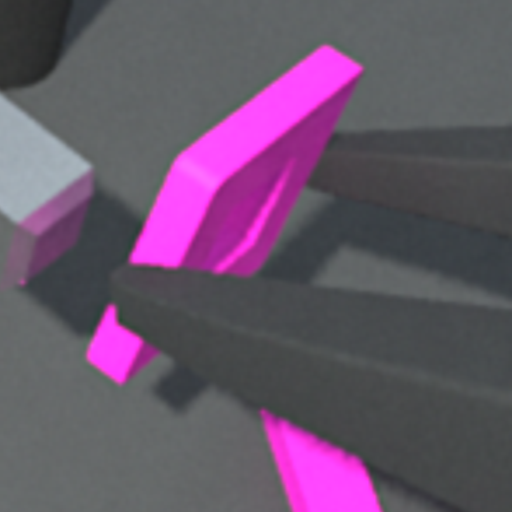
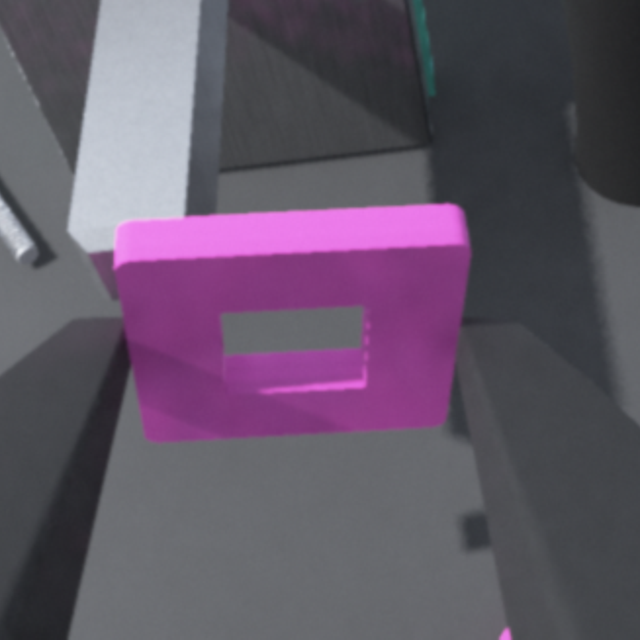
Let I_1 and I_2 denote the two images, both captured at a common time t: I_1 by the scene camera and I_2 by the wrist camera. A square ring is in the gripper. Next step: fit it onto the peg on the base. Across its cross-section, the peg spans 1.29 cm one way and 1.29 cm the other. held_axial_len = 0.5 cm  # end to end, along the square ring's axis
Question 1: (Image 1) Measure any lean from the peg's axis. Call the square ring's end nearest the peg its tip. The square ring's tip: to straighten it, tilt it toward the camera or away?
Away, by 2.1°.
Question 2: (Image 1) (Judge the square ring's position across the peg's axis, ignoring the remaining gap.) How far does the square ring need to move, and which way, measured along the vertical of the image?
14 mm toward the bottom
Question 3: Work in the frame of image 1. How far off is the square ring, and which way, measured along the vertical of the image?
14 mm toward the top
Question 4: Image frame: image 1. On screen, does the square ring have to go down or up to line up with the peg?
Down
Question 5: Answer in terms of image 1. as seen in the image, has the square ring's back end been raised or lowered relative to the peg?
it's been raised.
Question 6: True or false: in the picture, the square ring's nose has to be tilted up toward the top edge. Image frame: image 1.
True
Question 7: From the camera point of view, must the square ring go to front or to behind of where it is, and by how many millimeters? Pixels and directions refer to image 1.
To front, 10 mm
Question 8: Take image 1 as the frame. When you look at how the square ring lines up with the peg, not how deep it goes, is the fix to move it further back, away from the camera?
No
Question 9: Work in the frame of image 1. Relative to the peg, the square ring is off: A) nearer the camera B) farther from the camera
B
